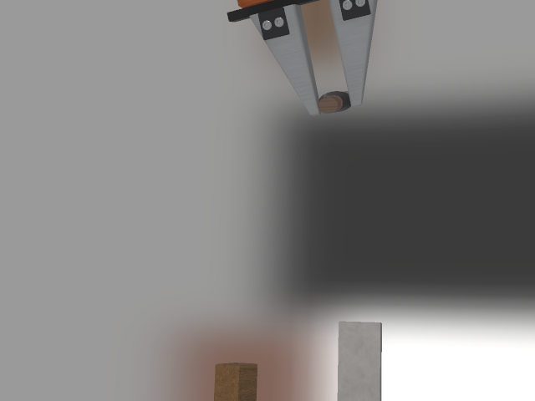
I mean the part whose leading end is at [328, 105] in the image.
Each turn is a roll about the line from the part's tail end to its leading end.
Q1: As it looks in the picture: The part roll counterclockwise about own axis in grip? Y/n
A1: No
